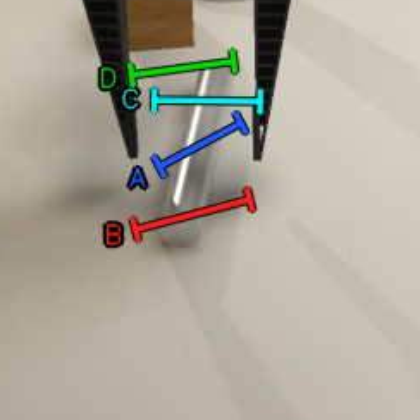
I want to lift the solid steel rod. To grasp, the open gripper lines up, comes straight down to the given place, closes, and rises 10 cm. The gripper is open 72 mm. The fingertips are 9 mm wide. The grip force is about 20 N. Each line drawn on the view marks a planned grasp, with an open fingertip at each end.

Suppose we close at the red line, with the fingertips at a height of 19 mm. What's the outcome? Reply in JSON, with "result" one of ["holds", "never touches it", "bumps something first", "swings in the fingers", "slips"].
{"result": "slips"}
